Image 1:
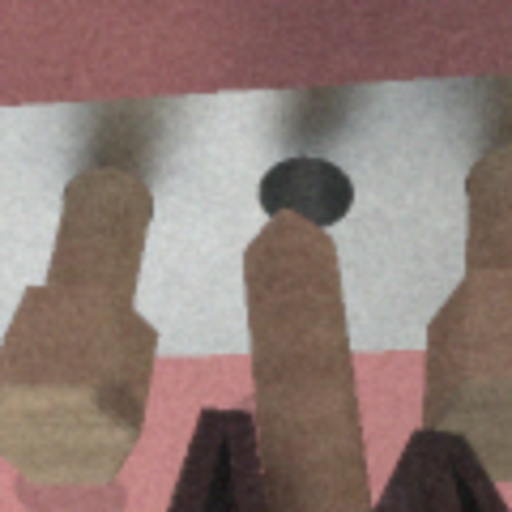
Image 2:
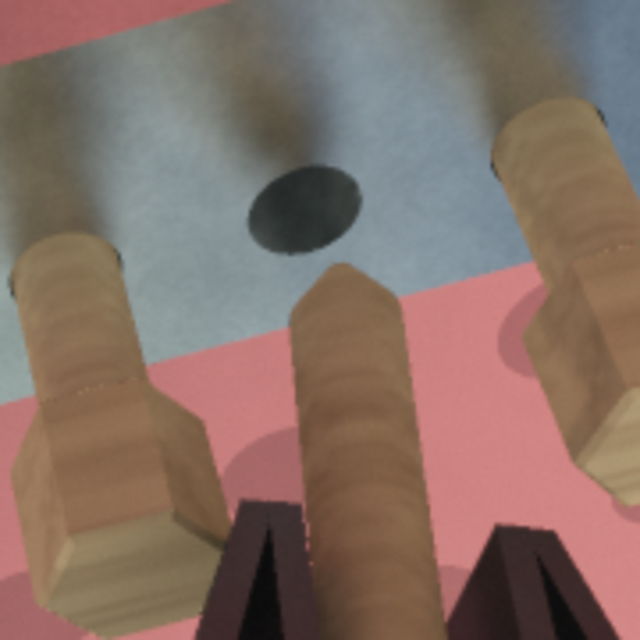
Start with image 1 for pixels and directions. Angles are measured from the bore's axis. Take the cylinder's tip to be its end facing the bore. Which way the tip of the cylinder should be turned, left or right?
It should be turned to the right.

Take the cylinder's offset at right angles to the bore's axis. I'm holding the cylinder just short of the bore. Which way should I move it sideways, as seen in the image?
Right.

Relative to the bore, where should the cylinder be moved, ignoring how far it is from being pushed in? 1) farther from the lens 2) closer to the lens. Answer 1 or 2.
1

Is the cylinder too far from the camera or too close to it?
Too close to the camera, by 2 mm.
